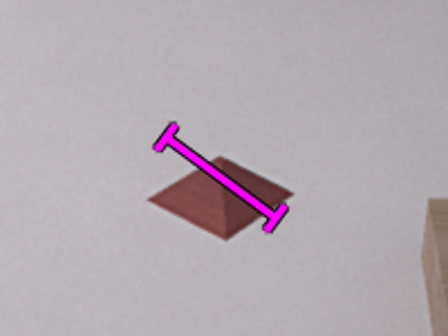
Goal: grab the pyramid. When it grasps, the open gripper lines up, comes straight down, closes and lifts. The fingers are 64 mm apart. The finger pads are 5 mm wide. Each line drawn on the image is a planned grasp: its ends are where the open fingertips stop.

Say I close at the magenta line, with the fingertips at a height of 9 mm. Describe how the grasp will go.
It slips out of the fingers as they lift.
